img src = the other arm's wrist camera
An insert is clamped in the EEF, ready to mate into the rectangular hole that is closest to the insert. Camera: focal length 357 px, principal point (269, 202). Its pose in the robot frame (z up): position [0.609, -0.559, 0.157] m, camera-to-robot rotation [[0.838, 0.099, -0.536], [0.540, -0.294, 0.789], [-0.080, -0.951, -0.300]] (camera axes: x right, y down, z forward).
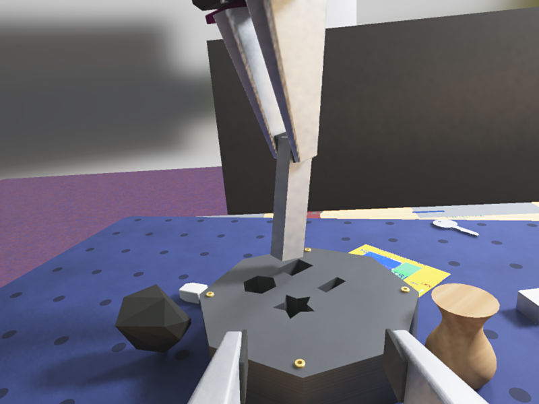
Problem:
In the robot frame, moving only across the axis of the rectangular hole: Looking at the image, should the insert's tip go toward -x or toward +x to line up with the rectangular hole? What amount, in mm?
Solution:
+x, 2.5 mm
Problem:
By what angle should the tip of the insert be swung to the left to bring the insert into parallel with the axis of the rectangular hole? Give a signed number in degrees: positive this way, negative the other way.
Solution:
-8
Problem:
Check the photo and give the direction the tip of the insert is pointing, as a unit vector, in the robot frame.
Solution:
[-0.07, -0.16, -0.98]
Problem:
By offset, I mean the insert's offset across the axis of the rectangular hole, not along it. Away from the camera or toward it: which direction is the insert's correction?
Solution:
Away from the camera.
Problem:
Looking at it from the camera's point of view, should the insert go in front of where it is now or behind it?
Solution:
behind
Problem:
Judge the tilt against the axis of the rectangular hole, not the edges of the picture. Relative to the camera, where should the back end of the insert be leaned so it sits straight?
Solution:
Toward the camera
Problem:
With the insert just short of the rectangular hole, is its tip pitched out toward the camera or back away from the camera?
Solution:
Out toward the camera
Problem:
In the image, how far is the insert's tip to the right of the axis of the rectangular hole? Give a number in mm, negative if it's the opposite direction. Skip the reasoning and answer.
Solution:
-5.6
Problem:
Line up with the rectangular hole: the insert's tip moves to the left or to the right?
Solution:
Right
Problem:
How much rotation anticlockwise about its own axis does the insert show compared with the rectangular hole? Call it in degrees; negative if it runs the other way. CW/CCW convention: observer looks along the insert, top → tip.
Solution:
-2
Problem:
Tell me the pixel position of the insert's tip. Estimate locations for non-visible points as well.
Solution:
(286, 255)
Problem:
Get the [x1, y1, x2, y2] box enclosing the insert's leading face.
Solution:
[270, 250, 303, 261]
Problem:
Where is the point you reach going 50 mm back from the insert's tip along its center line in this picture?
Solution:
(292, 185)
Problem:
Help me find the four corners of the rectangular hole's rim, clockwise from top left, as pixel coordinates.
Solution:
(277, 268), (298, 258), (313, 265), (292, 276)
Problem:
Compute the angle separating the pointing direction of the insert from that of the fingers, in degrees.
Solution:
18°
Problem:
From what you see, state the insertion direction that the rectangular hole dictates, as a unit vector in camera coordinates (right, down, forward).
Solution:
[0.08, 0.95, 0.30]
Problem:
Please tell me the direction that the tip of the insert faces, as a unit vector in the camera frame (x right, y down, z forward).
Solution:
[-0.06, 0.98, 0.20]
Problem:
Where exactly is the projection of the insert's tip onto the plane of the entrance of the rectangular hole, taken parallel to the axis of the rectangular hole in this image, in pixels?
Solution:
(287, 270)
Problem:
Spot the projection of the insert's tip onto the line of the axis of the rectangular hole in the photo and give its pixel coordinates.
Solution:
(294, 252)
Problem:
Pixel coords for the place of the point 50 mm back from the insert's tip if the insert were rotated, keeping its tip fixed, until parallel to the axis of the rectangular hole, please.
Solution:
(281, 187)
